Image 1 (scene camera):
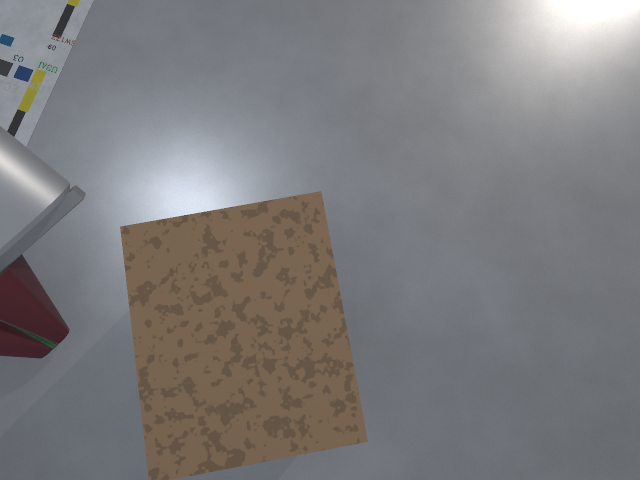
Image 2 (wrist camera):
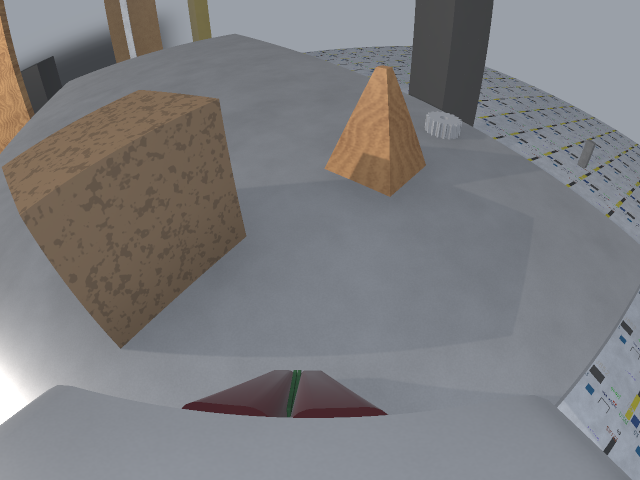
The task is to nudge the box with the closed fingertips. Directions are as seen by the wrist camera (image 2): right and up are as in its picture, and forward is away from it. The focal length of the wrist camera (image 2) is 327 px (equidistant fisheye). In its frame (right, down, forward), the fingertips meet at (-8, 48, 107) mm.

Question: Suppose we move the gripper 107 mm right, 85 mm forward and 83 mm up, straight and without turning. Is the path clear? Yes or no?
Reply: Yes
